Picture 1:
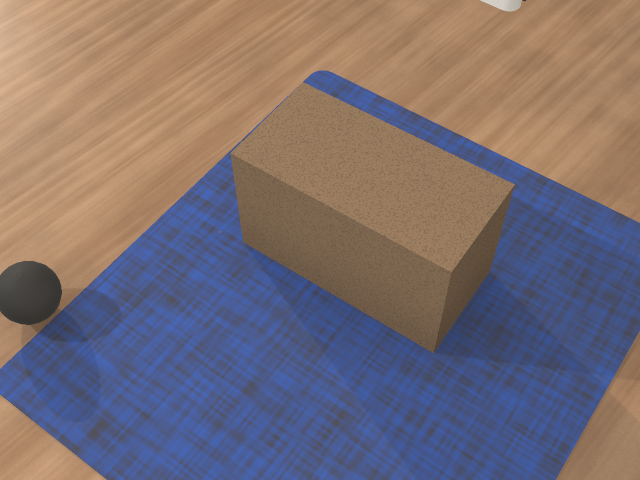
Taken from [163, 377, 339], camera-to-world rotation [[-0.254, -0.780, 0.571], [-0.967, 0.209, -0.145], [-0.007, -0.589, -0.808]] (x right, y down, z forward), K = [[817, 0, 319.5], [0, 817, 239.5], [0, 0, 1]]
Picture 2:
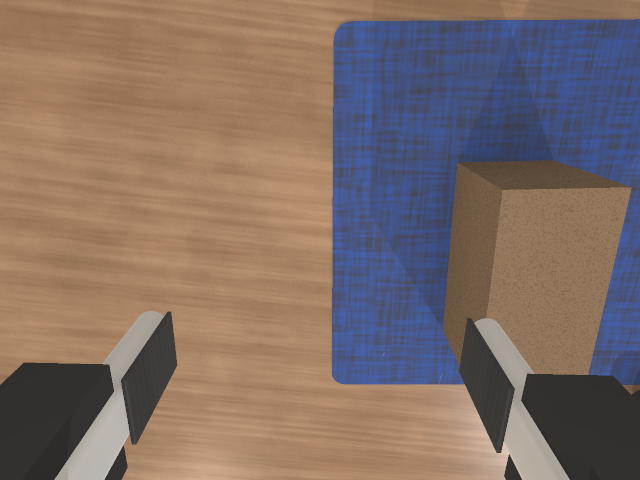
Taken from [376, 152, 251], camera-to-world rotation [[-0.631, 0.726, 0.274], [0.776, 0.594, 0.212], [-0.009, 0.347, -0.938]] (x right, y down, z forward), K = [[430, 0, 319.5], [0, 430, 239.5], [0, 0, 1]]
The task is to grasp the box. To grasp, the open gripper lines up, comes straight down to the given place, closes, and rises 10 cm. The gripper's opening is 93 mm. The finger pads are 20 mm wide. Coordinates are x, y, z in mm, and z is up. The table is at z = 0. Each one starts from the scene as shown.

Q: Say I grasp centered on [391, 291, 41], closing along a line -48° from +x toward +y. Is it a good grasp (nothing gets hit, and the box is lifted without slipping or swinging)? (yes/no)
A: yes

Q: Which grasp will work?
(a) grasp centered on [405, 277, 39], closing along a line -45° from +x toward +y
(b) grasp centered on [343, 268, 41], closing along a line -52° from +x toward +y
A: (b)

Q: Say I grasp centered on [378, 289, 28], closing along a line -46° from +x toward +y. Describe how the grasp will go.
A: It's held firmly, and lifts cleanly.

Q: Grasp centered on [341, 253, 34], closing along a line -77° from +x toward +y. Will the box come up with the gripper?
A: No.

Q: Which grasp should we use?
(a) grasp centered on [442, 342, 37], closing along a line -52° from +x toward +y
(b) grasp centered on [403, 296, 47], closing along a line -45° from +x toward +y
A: (b)
